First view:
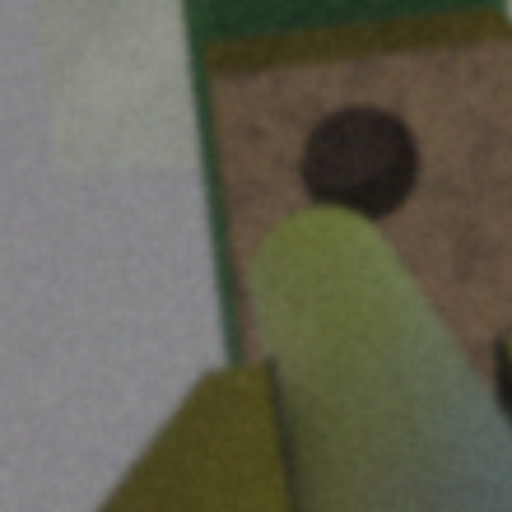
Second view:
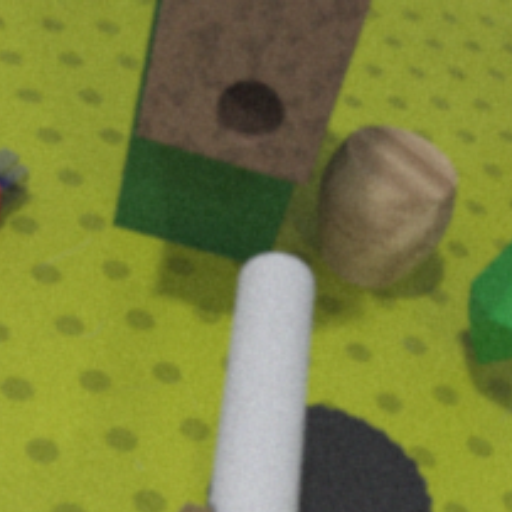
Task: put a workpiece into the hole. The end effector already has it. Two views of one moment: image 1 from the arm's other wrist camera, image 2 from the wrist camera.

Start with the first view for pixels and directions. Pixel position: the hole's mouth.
(361, 164)
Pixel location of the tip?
(323, 280)
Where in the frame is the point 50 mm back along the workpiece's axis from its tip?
(374, 402)
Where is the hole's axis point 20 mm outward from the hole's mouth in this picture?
(377, 193)
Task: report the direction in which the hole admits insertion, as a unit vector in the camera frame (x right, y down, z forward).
[-0.03, -0.26, 0.96]
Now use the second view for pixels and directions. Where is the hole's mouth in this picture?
(250, 113)
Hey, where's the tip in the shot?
(276, 284)
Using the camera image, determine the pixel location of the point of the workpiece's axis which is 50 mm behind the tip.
(254, 494)
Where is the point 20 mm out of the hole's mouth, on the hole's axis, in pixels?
(243, 165)
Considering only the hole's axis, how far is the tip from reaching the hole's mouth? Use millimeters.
56 mm
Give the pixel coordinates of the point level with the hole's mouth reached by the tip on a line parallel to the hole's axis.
(290, 121)
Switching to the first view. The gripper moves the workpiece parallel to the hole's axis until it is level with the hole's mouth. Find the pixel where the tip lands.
(289, 181)
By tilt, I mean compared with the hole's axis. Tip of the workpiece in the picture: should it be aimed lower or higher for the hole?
higher
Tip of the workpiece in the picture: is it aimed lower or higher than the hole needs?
lower
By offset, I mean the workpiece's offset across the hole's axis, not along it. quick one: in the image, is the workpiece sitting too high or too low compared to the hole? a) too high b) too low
b
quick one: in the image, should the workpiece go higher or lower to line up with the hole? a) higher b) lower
a
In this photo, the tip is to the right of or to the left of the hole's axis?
left
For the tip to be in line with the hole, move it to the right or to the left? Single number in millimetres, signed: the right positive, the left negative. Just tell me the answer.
9
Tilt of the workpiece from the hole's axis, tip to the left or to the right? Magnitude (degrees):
0 degrees
